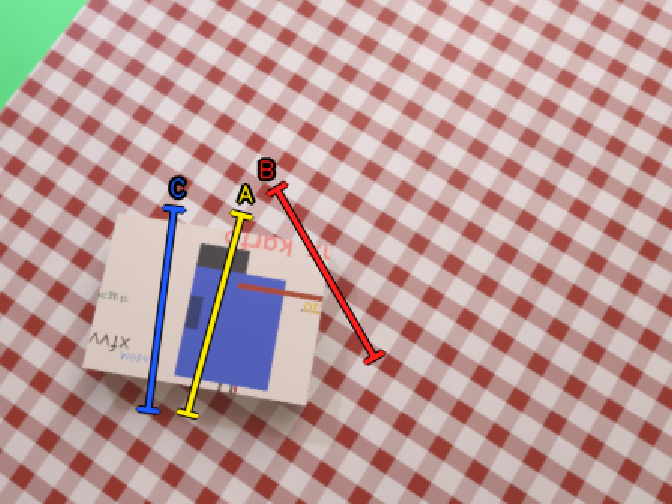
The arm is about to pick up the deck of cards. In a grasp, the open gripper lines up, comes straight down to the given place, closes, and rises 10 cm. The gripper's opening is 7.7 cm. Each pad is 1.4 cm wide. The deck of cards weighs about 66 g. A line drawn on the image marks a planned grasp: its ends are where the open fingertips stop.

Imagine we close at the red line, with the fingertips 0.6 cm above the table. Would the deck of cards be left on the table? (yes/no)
yes
